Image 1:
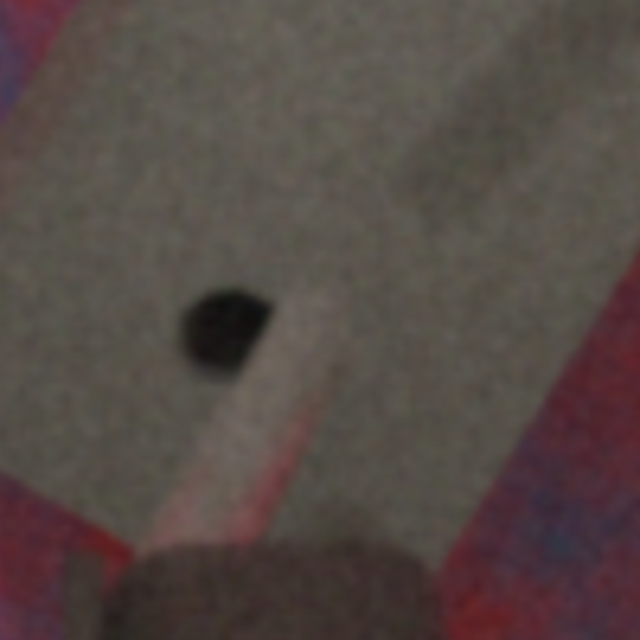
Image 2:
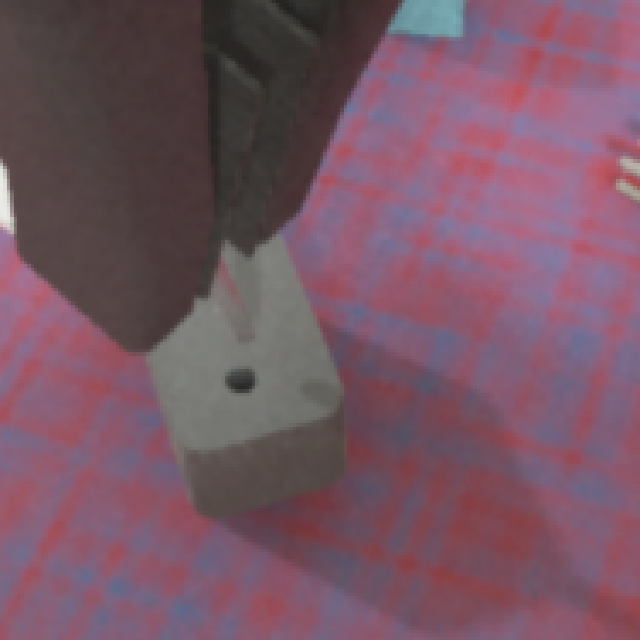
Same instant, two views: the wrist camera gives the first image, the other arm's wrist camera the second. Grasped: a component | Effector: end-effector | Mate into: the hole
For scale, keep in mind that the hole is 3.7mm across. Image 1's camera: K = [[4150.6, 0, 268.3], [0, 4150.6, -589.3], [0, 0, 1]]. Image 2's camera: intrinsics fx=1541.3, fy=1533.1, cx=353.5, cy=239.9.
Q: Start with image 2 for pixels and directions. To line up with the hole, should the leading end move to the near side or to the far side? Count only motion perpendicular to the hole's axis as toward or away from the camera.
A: near side
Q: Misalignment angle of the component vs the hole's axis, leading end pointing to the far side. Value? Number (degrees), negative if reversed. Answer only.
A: +13
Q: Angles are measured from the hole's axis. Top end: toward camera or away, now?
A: toward
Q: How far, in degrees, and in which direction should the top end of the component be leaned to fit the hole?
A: 8° to the right
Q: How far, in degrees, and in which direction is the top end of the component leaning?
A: 8° to the left
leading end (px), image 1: (318, 328)
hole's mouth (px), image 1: (231, 340)
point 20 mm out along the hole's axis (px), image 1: (241, 540)
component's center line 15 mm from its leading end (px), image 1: (218, 510)
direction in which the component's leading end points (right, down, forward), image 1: [0.23, -0.18, 0.96]
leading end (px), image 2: (244, 332)
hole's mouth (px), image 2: (242, 379)
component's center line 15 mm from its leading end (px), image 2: (219, 284)
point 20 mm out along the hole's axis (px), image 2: (227, 279)
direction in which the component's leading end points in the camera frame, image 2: [0.12, 0.42, 0.90]
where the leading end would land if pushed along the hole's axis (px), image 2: (247, 355)
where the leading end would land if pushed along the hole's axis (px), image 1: (314, 287)
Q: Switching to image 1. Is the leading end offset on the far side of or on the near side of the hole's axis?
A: near side
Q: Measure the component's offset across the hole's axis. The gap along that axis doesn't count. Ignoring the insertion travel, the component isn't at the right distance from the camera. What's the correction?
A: Move it farther from the camera.
